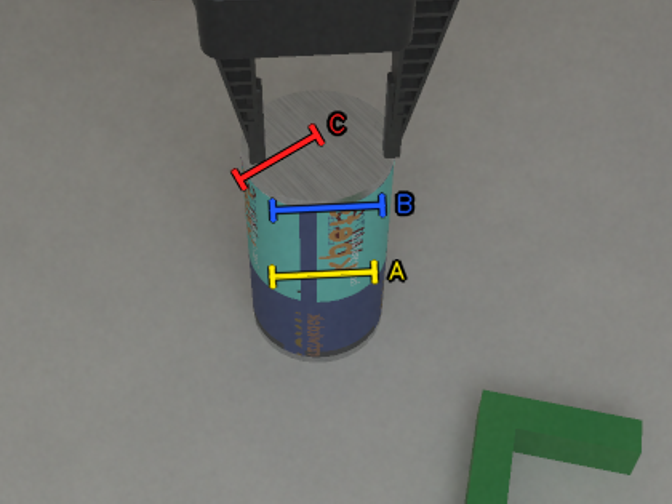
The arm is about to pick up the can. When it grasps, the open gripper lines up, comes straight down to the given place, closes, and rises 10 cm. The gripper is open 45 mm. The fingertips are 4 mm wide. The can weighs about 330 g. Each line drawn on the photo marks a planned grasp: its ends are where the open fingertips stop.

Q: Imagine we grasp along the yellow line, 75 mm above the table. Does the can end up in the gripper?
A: No
